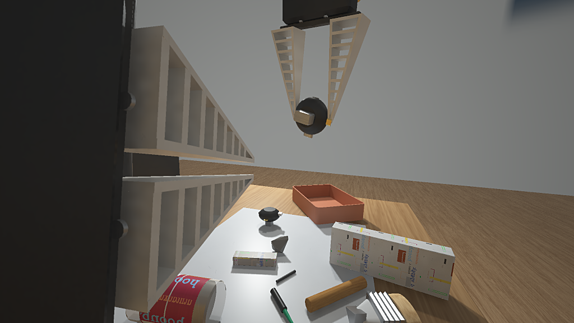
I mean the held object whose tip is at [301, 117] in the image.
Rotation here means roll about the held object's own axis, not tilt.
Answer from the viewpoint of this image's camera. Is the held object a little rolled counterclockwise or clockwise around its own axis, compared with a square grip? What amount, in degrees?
11° clockwise
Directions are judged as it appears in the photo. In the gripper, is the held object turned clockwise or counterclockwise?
clockwise
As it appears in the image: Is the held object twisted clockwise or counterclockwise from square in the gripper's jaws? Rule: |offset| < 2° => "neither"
clockwise
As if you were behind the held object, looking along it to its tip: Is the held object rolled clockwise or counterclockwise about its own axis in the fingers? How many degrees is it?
11° counterclockwise
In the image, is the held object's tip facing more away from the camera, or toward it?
toward
